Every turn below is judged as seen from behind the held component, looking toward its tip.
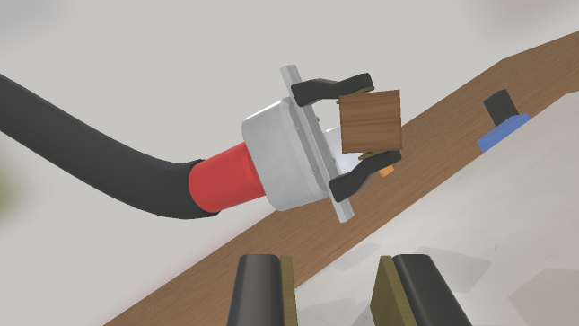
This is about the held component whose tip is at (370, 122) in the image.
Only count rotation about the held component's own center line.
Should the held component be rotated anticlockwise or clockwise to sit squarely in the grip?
Clockwise
